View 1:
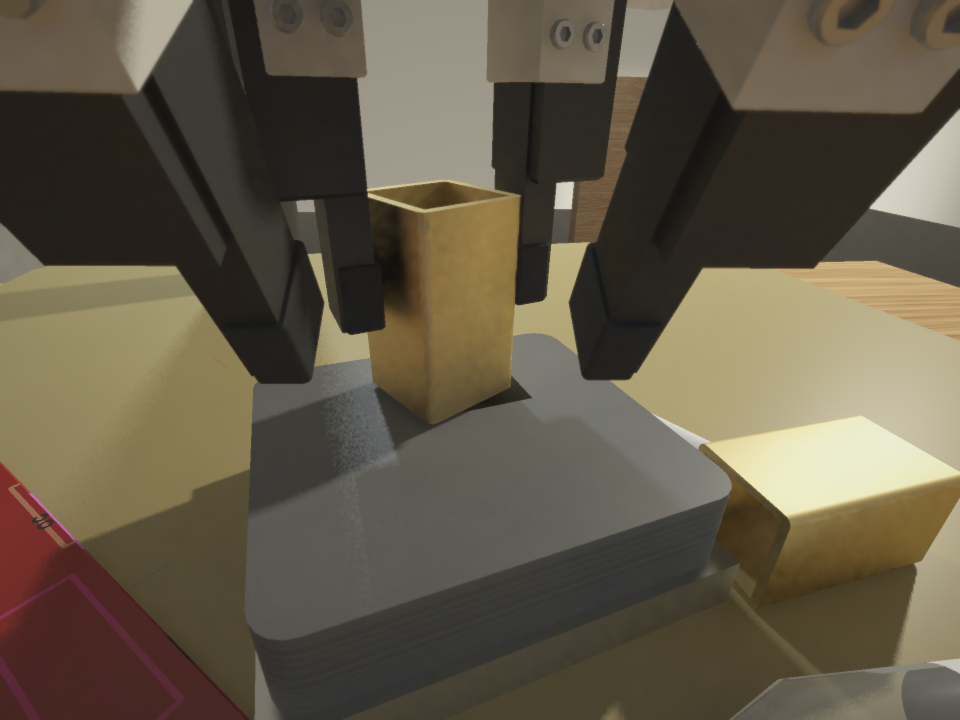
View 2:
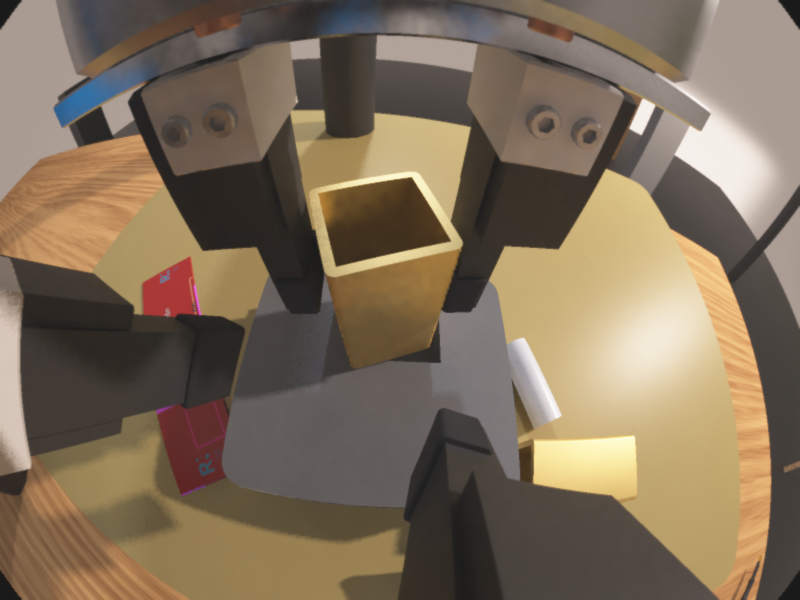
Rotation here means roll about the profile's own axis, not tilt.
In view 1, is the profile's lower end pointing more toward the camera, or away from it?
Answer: away
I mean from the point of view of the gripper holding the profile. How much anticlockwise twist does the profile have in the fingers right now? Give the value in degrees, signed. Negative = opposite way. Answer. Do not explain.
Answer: 16
